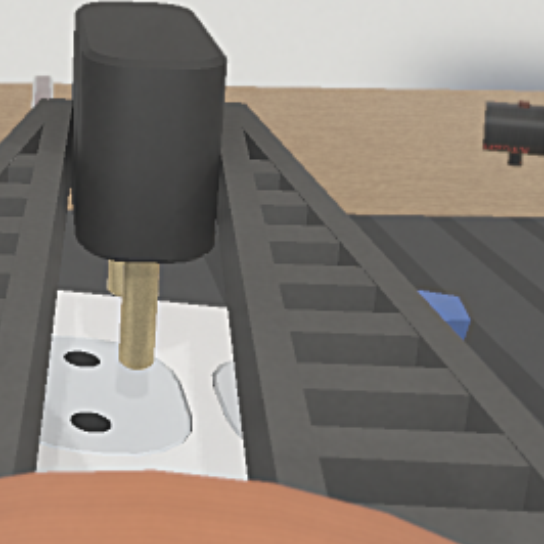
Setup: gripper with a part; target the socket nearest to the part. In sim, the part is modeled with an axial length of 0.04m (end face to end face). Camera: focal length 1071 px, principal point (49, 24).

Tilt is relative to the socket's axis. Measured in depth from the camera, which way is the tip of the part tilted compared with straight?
Away from the camera
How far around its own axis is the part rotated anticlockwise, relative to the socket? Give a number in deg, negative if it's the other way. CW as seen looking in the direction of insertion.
0
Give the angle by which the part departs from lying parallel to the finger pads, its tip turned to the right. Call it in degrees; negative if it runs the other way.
-2
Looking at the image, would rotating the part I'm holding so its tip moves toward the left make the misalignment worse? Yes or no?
No
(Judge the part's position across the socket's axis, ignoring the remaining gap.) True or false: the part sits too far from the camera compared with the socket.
False
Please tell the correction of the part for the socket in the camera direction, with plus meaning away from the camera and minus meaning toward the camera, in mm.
+7.0 mm
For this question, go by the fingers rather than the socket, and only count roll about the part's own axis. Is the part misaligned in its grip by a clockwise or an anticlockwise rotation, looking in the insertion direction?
Anticlockwise
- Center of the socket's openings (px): (86, 388)
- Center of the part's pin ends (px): (129, 325)
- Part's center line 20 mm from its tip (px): (136, 180)
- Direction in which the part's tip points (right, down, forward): [-0.03, 0.98, 0.21]
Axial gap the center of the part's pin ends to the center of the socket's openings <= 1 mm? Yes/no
No
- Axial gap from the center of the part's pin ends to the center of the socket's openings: 12.9 mm
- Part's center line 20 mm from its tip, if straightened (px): (149, 177)
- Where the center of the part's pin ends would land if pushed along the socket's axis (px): (116, 417)
